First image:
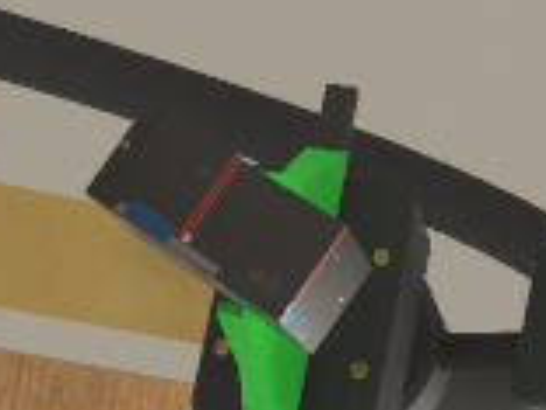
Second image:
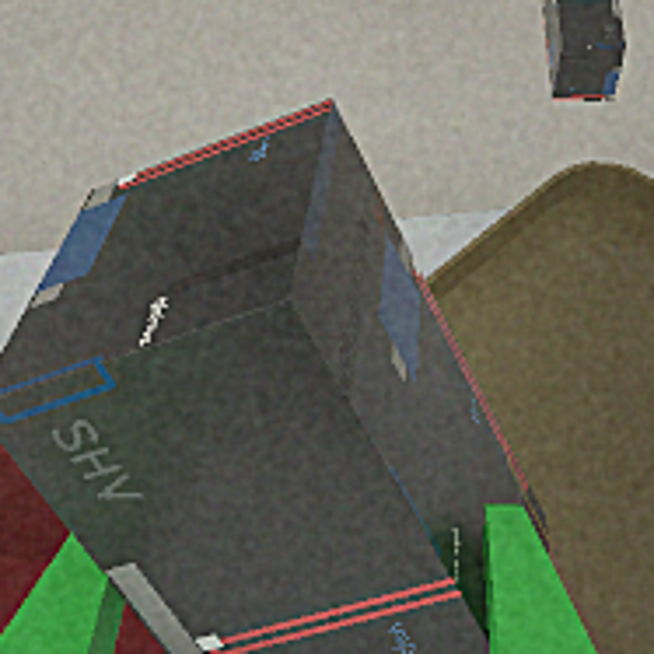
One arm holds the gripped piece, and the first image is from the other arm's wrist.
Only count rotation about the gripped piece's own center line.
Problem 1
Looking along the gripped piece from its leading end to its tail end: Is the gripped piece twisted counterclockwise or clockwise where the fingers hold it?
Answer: Clockwise
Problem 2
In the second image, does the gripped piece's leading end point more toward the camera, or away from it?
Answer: Away
